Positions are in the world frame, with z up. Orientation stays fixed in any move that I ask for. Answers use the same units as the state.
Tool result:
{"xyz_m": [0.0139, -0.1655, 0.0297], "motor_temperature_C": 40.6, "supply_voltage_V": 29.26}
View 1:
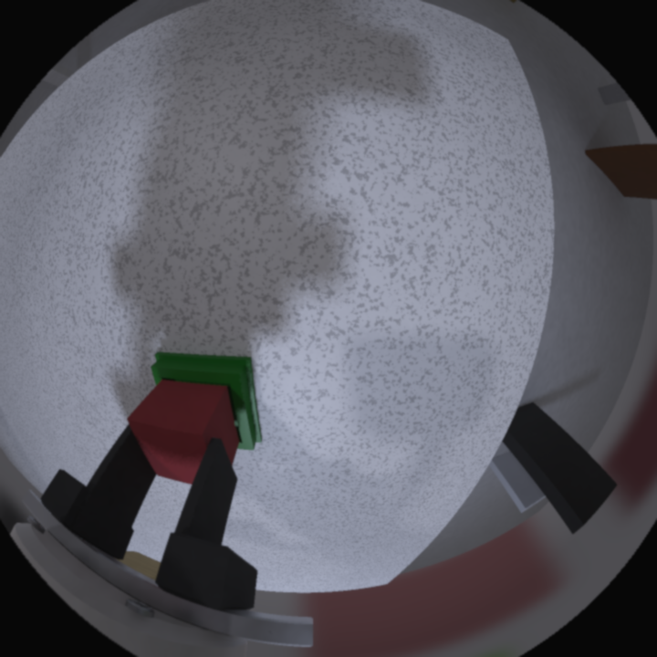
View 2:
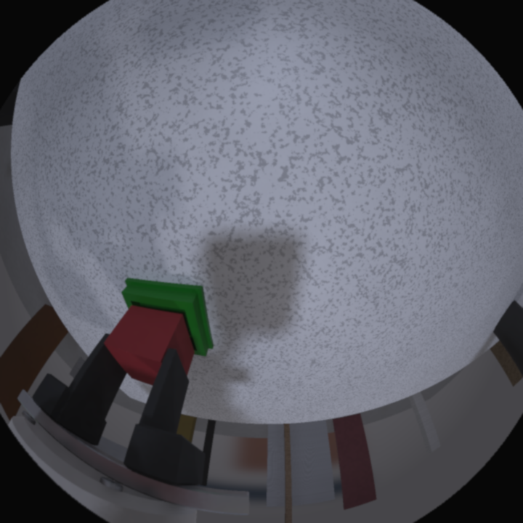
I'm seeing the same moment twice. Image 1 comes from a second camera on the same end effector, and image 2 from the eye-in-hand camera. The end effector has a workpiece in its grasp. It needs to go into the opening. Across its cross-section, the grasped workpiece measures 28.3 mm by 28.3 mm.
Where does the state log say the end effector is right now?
[0.0139, -0.1655, 0.0297]
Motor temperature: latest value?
40.6 C
